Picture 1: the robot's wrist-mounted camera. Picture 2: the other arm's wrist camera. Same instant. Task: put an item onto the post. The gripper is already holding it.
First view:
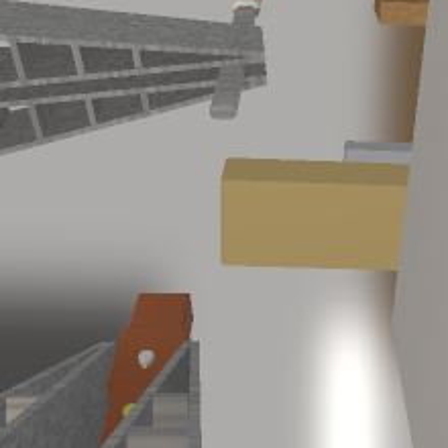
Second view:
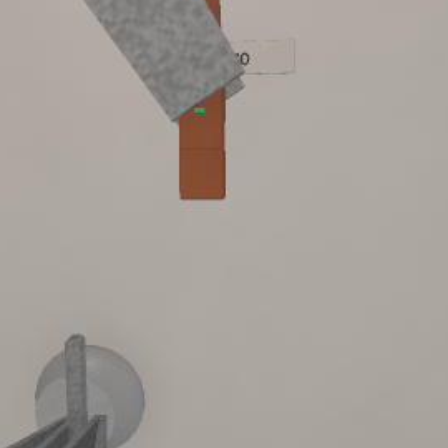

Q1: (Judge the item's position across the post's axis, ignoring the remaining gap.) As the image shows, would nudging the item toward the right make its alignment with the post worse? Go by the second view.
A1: Yes
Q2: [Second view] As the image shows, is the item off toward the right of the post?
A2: Yes
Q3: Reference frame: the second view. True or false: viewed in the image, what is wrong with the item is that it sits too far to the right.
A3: True
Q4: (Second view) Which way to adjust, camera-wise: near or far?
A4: Far.
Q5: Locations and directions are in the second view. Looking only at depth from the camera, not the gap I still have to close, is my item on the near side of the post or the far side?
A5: It's on the near side.
